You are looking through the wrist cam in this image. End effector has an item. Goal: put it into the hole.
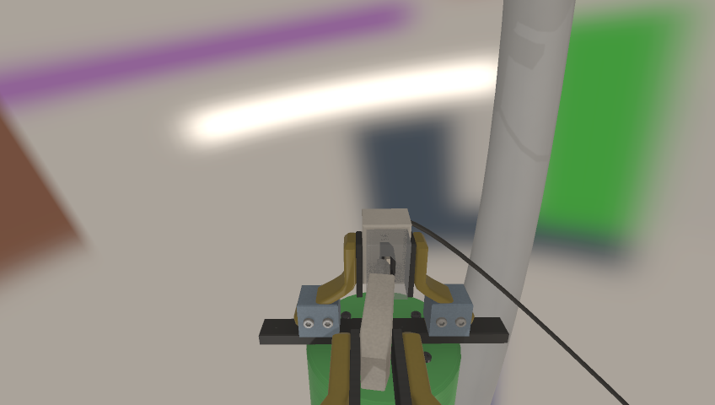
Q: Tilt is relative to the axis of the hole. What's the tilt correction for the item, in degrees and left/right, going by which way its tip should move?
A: 7.5° left
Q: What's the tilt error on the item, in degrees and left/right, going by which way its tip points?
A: 7.5° right
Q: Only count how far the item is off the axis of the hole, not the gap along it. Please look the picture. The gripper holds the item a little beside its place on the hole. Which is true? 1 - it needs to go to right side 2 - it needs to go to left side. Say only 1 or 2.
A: 1
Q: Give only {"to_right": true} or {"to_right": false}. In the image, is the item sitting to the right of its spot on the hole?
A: {"to_right": false}
